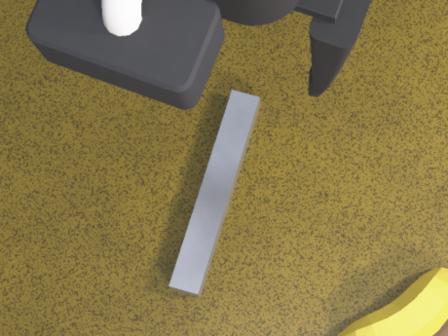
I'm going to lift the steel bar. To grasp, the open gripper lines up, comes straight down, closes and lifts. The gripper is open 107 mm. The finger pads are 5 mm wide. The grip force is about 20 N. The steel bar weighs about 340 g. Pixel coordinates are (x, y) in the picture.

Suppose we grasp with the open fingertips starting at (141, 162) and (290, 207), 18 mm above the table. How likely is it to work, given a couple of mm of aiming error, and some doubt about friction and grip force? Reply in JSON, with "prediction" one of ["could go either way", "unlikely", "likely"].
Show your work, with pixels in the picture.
Way in: clear.
Between the pads: nothing. They close 4 mm short of it.
Answer: {"prediction": "unlikely"}
